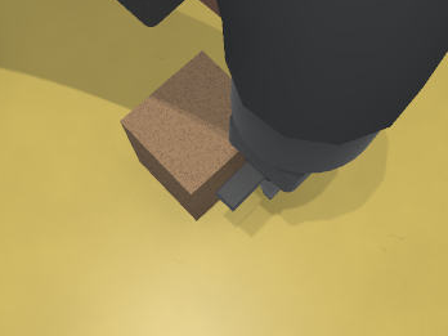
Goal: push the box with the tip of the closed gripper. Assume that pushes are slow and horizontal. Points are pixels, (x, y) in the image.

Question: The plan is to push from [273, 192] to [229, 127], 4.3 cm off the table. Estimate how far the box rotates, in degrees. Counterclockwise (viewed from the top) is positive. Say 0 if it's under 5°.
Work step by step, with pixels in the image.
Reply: In the image, it goes mostly up.
The center of mass is at [199, 142].
The push's line passes right of the center of mass.
Pushing up, right of the center of mass, turns it counterclockwise.
Answer: 24
